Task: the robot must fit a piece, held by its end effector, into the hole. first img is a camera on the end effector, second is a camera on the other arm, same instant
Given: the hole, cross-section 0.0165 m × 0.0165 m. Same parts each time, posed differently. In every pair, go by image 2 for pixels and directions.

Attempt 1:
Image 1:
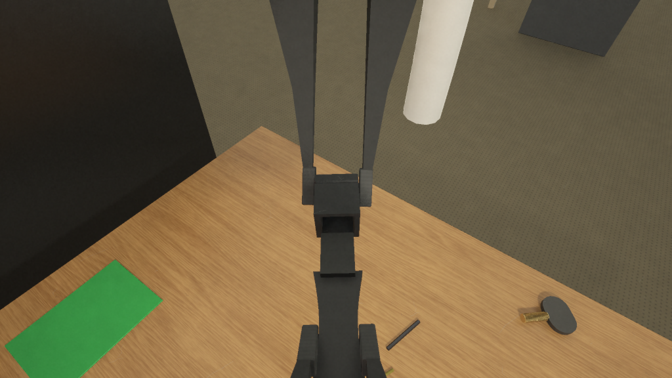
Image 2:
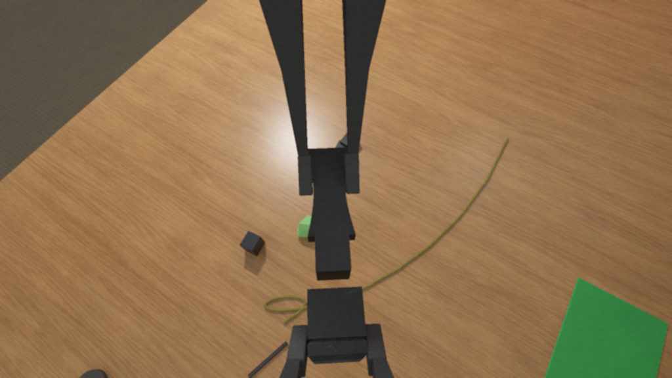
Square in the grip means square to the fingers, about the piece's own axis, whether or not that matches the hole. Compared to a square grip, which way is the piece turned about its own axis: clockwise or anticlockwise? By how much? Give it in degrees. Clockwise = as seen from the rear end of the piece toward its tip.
0°

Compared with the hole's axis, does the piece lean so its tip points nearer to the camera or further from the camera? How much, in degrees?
0°

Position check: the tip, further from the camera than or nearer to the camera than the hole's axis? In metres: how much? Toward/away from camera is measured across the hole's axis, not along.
0.000 m

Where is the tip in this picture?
x=333, y=275

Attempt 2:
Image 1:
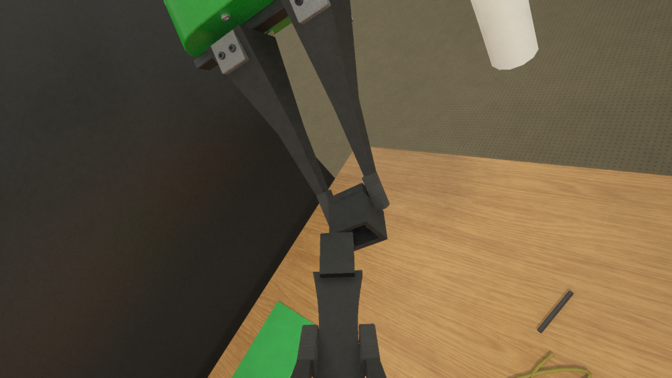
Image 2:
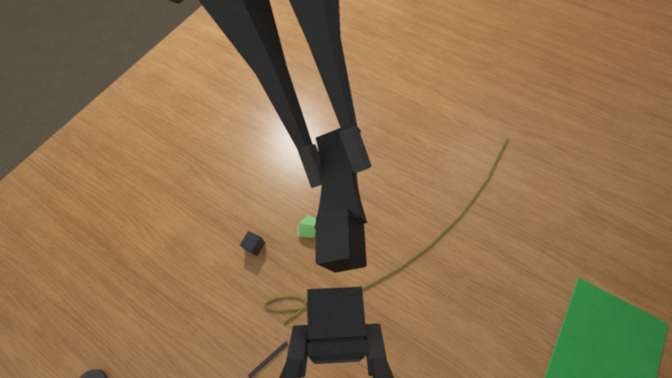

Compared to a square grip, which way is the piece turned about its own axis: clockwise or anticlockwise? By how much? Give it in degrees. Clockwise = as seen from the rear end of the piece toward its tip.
2° anticlockwise

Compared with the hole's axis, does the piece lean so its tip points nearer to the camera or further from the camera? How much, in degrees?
0°

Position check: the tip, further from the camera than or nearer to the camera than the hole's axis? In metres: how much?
0.016 m nearer

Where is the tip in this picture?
x=341, y=265

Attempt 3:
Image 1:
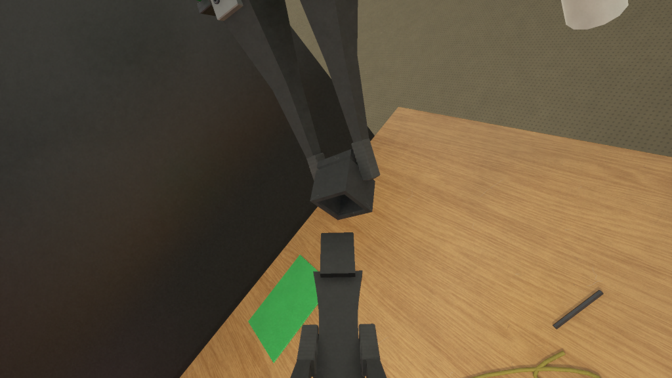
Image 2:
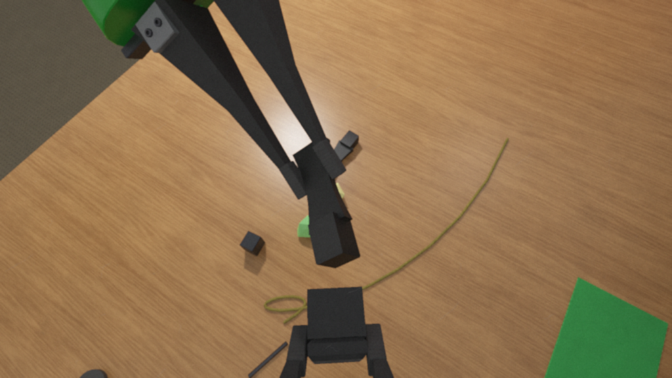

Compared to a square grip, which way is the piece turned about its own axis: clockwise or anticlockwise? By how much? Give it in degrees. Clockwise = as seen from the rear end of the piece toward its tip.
0°

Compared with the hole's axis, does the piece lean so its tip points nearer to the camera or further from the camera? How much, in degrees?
0°

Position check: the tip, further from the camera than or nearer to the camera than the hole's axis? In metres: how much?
0.004 m further

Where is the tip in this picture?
x=338, y=261

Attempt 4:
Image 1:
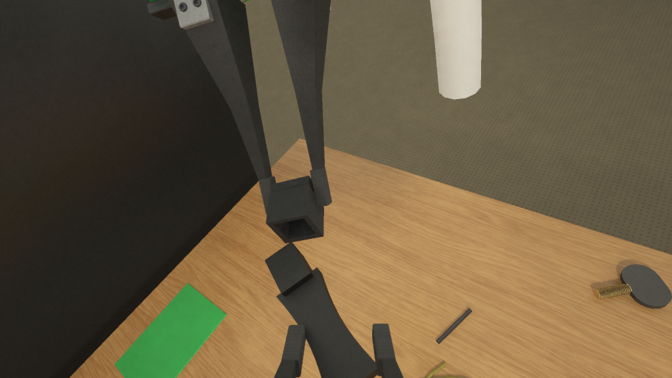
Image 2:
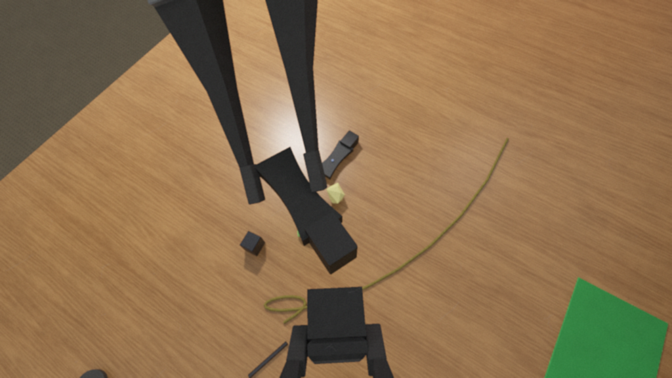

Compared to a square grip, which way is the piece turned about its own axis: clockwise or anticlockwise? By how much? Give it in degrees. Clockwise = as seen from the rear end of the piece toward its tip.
18° anticlockwise

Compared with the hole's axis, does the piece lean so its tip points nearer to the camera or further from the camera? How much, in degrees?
0°

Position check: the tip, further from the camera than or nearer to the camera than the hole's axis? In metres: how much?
0.000 m

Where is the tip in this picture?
x=344, y=261

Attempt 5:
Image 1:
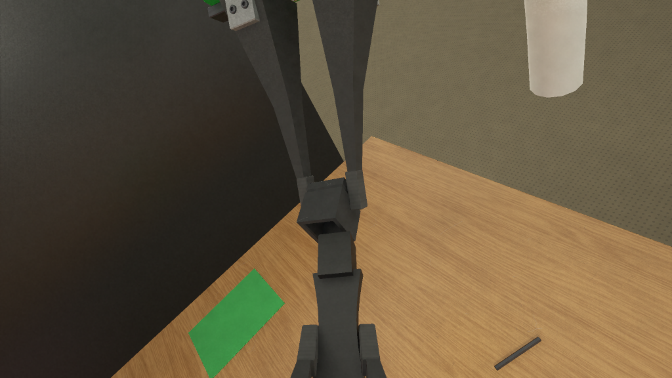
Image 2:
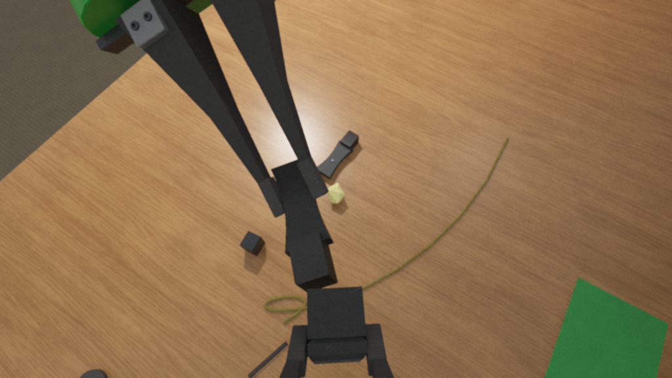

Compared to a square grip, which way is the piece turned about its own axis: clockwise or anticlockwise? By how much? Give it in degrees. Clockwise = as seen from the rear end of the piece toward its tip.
11° anticlockwise

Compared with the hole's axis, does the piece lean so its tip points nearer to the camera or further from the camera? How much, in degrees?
4° nearer

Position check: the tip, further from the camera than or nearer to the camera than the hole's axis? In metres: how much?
0.001 m further

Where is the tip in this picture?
x=317, y=284
